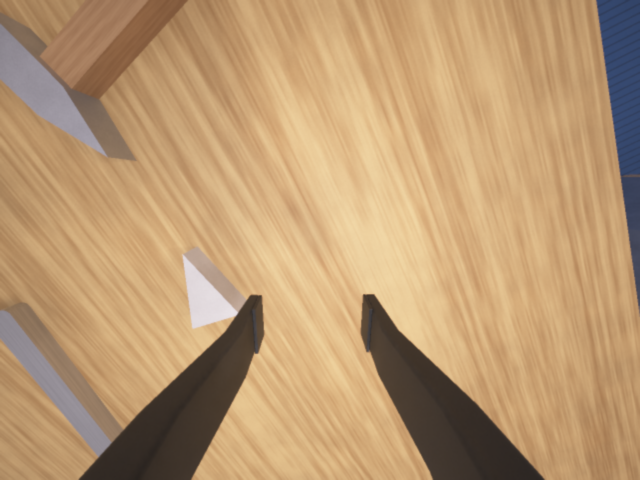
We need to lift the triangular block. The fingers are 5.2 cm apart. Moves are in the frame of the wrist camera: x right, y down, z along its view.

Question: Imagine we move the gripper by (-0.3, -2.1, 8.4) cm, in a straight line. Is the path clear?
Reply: No

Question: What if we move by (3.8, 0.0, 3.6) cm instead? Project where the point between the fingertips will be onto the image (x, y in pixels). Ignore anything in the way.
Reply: (369, 297)

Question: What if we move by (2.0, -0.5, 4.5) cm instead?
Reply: (341, 287)

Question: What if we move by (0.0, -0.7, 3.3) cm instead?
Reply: (314, 288)

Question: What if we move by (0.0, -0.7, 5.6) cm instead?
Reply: (315, 281)

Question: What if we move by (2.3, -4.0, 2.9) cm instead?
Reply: (348, 239)

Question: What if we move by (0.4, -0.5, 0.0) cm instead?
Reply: (320, 304)

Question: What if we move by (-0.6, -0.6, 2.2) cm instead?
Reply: (304, 293)

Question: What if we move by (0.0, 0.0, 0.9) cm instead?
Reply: (313, 309)
